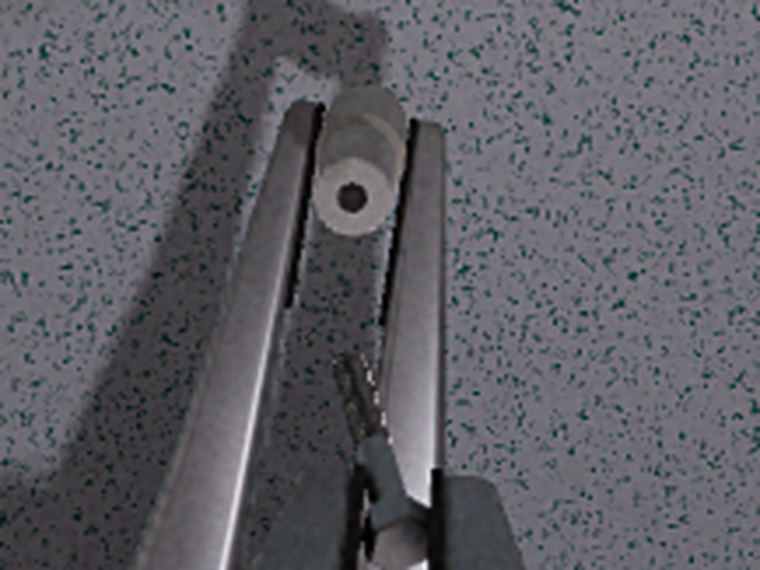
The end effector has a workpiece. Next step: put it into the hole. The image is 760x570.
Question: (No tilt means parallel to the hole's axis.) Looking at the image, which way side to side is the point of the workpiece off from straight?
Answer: Left
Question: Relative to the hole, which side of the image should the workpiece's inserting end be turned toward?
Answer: Right
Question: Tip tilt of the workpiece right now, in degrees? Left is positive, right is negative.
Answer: +16.6°
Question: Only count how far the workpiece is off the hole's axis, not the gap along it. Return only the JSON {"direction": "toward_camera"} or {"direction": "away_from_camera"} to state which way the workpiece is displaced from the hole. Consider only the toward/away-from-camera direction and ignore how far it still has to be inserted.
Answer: {"direction": "away_from_camera"}
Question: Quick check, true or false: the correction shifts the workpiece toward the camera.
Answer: True
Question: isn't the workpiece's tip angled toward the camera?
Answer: yes
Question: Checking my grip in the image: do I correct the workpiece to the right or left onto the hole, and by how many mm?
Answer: Left, 3.2 mm
